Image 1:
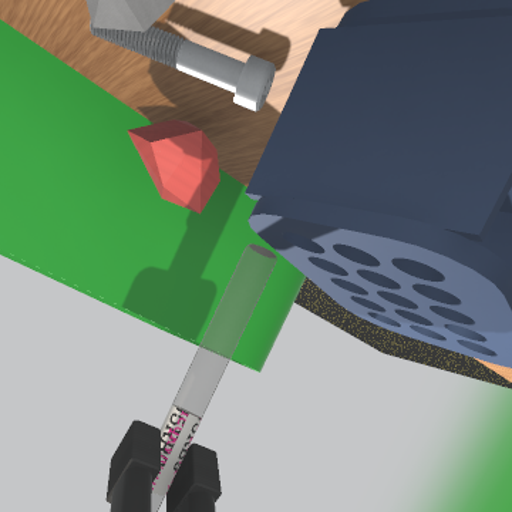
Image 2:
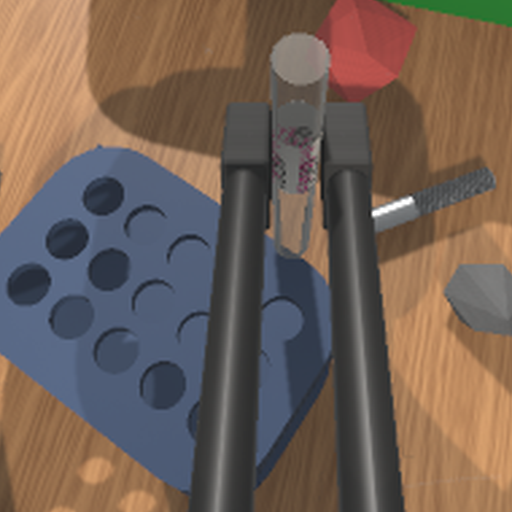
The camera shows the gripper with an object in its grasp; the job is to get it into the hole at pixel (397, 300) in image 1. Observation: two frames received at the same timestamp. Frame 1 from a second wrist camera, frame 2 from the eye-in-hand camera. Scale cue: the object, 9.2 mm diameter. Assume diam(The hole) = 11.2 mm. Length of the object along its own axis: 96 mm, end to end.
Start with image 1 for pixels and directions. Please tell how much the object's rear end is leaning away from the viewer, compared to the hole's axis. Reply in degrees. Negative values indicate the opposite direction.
-2
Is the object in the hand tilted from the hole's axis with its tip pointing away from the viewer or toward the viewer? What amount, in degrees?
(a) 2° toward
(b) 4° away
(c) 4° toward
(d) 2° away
d
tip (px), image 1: (262, 251)
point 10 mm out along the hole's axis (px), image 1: (379, 335)
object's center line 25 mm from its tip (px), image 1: (222, 335)
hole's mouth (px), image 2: (153, 301)
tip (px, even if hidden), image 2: (291, 242)
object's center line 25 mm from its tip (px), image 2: (292, 210)
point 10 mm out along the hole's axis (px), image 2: (147, 290)
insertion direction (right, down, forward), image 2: [-0.01, 0.50, 0.87]
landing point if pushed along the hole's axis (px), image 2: (291, 244)
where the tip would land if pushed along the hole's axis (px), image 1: (265, 244)
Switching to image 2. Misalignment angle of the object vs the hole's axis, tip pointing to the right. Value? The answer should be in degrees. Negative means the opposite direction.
0
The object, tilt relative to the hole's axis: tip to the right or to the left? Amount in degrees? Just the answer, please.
0°
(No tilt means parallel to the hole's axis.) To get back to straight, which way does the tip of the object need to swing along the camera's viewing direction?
Toward the camera
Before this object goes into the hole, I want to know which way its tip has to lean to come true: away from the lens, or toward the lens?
Toward the lens
